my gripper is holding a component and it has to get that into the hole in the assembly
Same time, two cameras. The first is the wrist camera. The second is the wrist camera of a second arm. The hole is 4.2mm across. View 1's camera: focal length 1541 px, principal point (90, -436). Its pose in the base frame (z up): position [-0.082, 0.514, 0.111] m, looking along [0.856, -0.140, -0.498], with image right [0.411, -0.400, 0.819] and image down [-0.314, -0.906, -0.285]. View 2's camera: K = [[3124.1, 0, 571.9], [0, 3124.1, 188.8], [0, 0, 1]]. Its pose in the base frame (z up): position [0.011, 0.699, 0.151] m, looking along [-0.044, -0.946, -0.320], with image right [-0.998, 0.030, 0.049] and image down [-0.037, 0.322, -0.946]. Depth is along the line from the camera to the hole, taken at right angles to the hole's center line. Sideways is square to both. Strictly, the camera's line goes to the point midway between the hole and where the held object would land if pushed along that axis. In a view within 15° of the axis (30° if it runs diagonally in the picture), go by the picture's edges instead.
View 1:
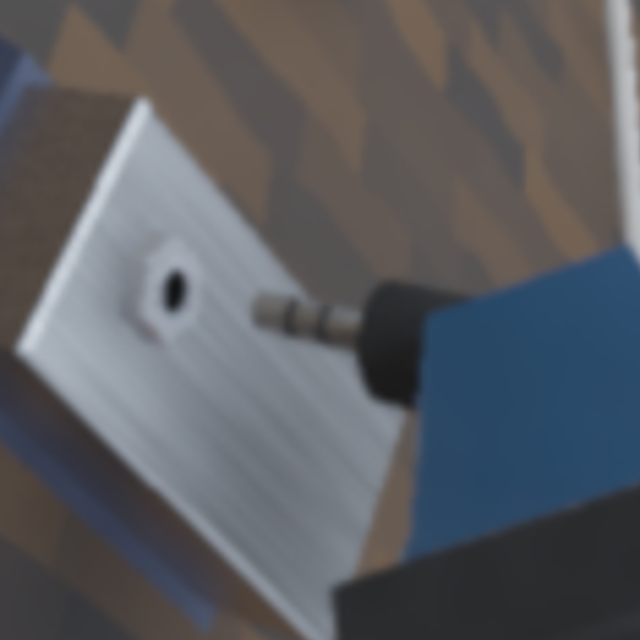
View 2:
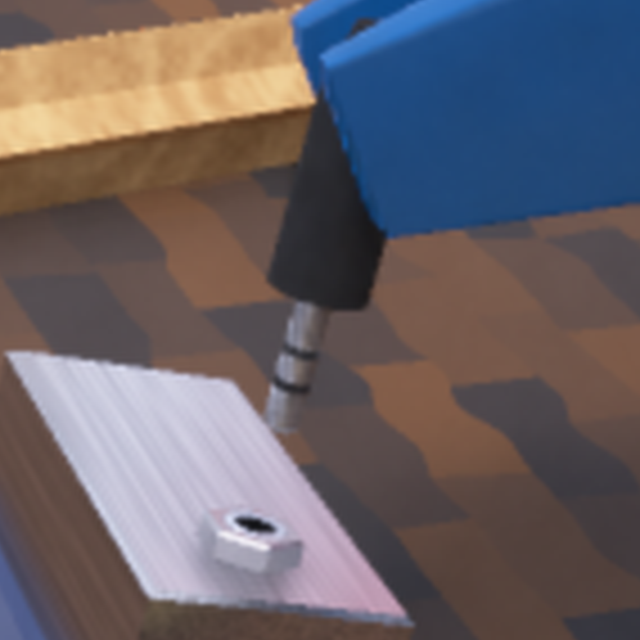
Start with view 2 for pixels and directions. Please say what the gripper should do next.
It's lined up and straight, so slide it straight in.
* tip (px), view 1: (257, 309)
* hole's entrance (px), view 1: (174, 291)
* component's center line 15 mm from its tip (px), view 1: (397, 342)
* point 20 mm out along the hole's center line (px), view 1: (347, 333)
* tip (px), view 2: (279, 428)
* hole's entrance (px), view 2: (255, 525)
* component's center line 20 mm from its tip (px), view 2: (334, 232)
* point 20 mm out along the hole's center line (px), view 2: (308, 331)
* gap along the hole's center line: 10 mm
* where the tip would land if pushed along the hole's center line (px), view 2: (252, 525)
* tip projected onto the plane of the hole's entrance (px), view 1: (175, 289)
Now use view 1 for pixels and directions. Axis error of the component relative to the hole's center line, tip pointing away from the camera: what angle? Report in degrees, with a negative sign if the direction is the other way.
0.0
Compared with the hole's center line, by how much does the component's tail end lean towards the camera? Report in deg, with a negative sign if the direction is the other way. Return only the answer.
0.0
